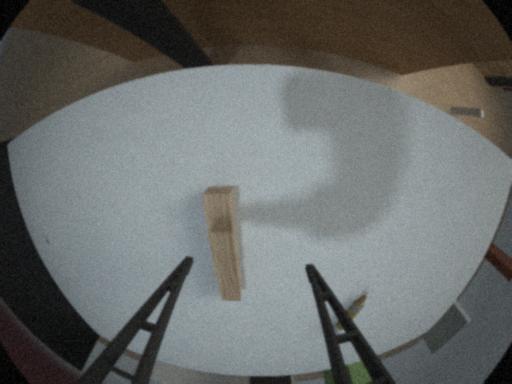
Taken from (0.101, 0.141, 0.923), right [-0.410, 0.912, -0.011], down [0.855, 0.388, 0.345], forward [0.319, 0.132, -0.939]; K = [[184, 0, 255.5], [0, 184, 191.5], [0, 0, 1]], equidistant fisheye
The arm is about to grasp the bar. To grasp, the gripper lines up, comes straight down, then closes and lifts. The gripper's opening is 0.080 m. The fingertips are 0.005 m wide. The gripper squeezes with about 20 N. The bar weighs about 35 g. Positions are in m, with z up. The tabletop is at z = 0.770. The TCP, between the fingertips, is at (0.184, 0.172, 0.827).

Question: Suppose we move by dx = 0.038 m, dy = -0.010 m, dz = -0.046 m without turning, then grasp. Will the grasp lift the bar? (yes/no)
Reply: yes
